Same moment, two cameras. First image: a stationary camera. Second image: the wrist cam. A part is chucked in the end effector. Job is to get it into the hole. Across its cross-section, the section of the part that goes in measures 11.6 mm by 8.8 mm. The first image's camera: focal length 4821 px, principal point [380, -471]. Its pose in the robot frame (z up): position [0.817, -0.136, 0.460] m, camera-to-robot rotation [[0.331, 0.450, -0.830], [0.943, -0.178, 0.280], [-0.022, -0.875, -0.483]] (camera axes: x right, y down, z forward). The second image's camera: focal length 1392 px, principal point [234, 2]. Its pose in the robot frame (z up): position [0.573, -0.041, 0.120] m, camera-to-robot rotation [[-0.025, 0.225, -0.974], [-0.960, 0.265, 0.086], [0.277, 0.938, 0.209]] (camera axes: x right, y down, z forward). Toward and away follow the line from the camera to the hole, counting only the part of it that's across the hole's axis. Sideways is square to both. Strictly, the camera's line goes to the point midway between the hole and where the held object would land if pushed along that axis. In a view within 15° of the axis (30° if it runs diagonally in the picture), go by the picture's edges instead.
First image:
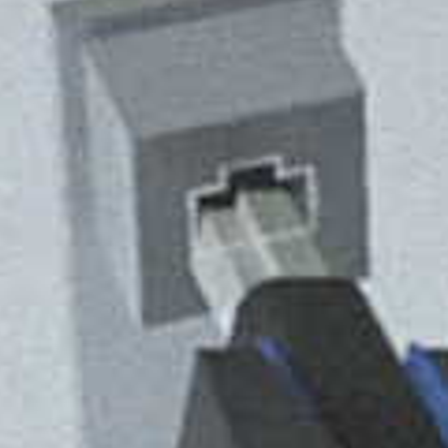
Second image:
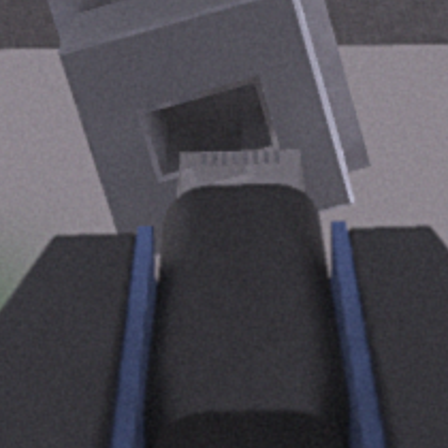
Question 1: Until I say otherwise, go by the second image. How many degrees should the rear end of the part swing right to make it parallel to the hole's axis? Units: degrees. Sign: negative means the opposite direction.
0
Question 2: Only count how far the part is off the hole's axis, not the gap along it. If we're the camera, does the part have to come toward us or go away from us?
toward us
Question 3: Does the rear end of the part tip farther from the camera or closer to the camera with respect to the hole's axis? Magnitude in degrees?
Farther, 1°
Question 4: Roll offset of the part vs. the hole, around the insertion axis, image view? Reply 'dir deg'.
cw 15
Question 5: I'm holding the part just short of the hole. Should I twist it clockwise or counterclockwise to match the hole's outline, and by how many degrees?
Counterclockwise, 15 degrees.
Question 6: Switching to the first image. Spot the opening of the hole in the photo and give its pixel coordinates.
[252, 211]
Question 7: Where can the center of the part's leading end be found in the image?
[251, 237]
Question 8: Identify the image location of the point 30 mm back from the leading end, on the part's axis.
[341, 413]
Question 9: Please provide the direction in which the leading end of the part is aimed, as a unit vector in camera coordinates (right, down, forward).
[-0.31, -0.43, 0.85]
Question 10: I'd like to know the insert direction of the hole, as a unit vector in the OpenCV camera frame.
[-0.31, -0.45, 0.84]
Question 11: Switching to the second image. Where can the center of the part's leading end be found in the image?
[240, 181]
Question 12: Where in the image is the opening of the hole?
[208, 129]
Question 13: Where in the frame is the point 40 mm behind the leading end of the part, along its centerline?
[246, 389]
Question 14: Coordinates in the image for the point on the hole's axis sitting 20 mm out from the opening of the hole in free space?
[203, 198]
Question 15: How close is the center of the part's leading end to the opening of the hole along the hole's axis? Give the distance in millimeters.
8.6 mm
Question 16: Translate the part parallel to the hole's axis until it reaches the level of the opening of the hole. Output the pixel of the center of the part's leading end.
[240, 153]
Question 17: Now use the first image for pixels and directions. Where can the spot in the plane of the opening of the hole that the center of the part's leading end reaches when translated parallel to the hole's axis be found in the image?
[227, 188]
